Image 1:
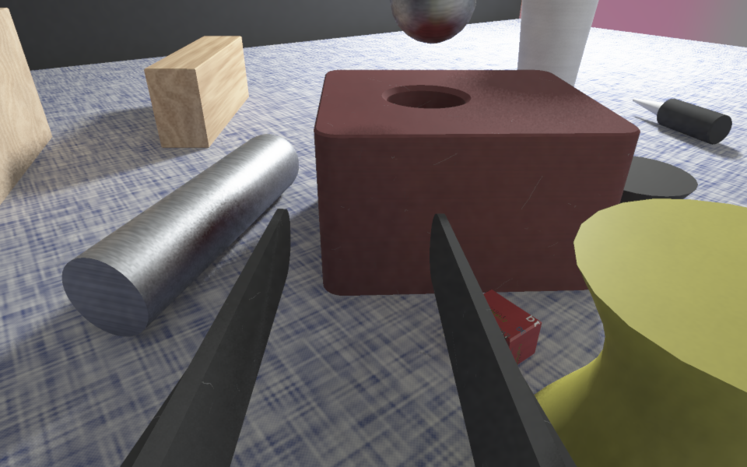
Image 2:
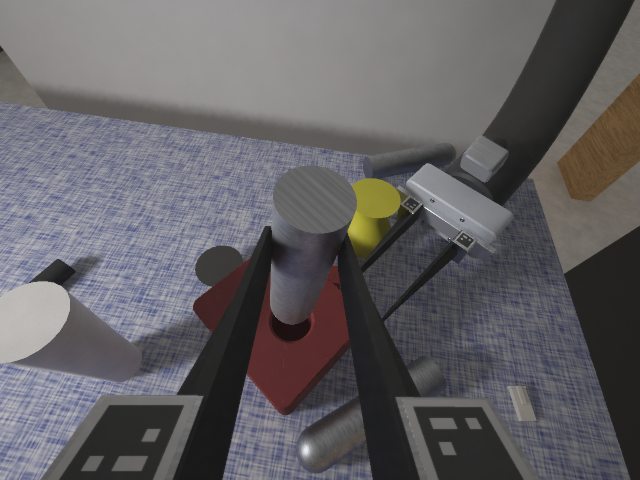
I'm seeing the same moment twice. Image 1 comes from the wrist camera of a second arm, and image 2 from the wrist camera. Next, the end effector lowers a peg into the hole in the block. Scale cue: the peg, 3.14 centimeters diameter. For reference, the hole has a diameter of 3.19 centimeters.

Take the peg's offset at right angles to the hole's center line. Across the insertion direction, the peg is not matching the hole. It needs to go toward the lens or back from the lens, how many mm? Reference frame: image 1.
Back from the lens, 1.4 mm.

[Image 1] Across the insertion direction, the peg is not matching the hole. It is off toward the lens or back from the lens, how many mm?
Toward the lens, 1.4 mm.

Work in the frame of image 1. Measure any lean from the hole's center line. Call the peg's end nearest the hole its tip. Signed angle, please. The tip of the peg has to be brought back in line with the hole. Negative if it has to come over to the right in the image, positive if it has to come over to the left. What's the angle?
5.6°

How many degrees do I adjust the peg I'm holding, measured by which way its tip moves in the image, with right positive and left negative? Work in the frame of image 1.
-5.6°

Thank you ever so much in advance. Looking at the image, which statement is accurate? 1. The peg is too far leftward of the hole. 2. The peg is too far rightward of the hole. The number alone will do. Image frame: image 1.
2

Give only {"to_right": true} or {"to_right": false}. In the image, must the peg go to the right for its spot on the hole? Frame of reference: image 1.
{"to_right": false}

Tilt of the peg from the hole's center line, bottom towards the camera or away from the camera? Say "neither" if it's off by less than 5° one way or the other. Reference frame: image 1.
neither
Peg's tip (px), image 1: (434, 41)
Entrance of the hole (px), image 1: (426, 95)
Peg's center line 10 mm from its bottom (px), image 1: (433, 13)
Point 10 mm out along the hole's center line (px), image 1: (427, 70)
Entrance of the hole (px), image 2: (291, 320)
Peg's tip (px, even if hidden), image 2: (291, 307)
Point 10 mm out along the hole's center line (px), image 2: (291, 315)
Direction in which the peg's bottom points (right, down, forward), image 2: [-0.14, 0.50, 0.85]
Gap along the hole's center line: 20.7 mm
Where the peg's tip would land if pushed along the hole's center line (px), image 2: (291, 317)
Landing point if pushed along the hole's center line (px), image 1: (430, 96)

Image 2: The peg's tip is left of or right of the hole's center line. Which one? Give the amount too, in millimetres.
Right, 0.2 mm
